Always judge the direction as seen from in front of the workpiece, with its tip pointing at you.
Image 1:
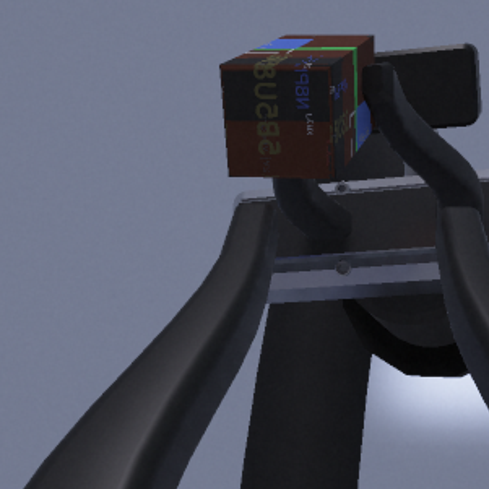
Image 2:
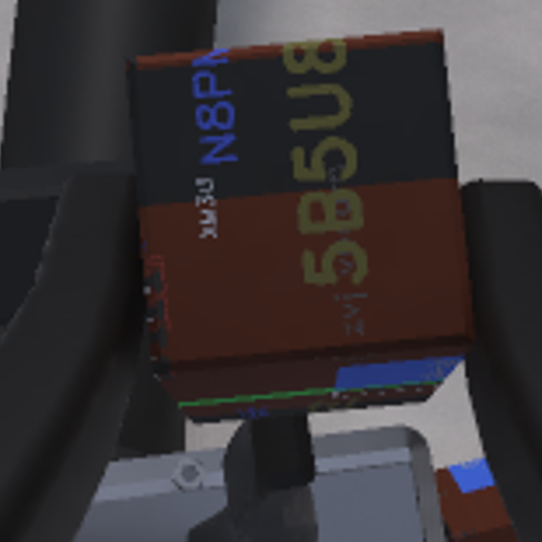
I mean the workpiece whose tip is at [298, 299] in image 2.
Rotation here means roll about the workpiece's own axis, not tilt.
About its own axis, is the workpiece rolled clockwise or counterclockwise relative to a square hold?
Clockwise
